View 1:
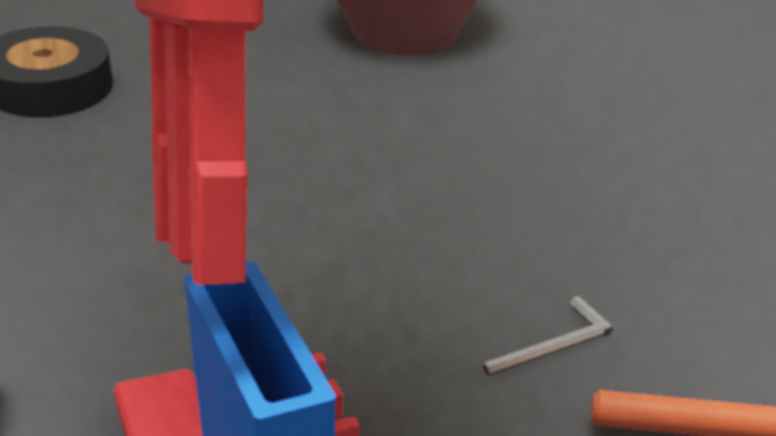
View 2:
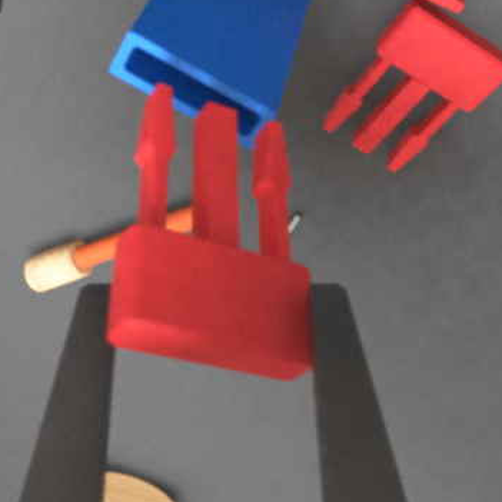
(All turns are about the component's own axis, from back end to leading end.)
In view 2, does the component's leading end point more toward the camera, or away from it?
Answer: Away
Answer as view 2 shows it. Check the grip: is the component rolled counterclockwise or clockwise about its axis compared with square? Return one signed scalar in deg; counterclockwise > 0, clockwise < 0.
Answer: -27
